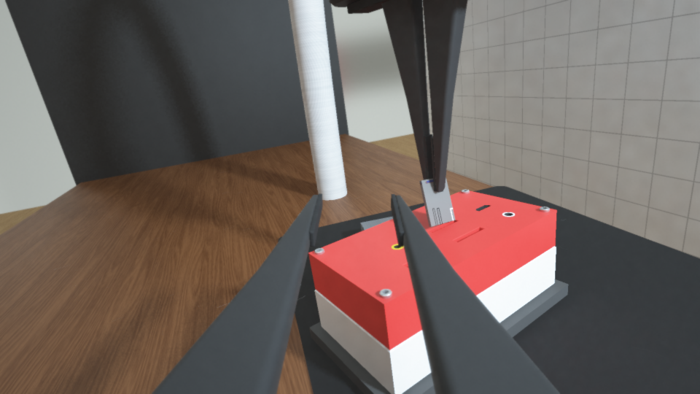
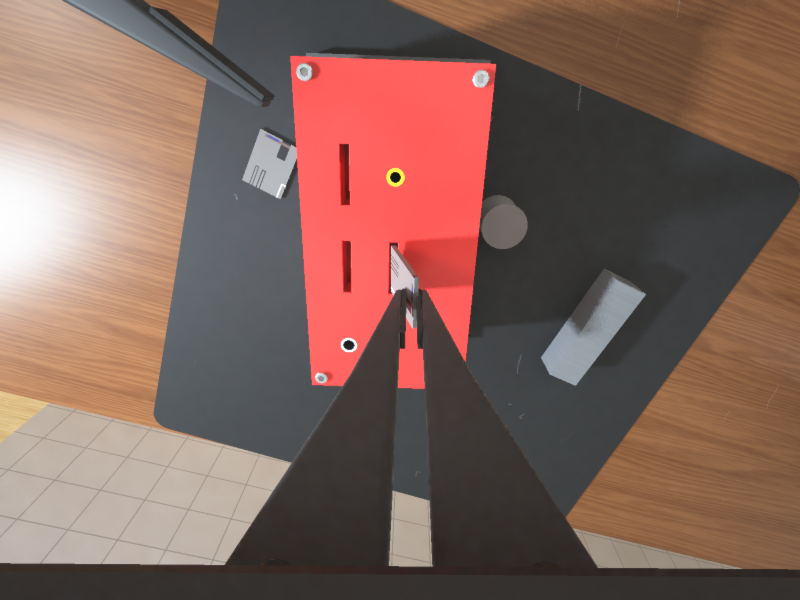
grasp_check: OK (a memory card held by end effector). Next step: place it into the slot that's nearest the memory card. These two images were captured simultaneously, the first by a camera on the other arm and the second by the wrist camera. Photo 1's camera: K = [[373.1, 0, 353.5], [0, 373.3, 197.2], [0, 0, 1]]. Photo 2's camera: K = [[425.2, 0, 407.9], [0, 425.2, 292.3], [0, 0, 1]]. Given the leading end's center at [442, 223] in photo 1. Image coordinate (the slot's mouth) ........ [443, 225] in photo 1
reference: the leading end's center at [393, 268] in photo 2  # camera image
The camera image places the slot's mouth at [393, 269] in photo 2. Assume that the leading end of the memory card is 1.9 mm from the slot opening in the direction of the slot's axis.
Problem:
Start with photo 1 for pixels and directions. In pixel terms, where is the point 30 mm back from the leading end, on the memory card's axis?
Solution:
[433, 181]

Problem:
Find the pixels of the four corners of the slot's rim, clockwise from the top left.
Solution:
[428, 231], [454, 219], [458, 220], [432, 232]

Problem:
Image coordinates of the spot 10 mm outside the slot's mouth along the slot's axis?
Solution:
[442, 212]

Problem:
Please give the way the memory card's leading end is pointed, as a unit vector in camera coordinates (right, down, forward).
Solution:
[0.21, 0.98, -0.03]

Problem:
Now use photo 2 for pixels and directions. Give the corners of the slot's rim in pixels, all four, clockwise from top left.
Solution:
[389, 242], [398, 242], [396, 294], [388, 293]

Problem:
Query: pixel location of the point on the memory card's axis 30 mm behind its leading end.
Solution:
[414, 301]

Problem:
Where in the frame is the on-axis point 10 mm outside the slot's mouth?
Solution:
[392, 276]

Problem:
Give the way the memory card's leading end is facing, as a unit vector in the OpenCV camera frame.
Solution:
[-0.31, -0.49, 0.81]

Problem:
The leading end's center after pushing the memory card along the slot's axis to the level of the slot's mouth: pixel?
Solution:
[393, 267]

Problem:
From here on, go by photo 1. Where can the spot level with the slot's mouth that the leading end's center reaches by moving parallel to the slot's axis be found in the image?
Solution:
[442, 226]

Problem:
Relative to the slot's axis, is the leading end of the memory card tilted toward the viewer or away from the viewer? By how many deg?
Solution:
Toward, 18°

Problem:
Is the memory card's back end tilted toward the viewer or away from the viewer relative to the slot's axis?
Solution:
Away

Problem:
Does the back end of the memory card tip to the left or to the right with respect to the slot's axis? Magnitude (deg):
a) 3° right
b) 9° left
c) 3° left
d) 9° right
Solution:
b

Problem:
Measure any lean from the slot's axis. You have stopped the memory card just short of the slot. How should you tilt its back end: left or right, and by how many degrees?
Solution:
Right, 9°

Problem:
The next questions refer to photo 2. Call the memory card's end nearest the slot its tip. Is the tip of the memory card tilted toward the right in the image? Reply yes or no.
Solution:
no

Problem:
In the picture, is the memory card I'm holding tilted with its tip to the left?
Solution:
Yes

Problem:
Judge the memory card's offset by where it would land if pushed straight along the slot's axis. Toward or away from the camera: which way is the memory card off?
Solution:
Toward the camera
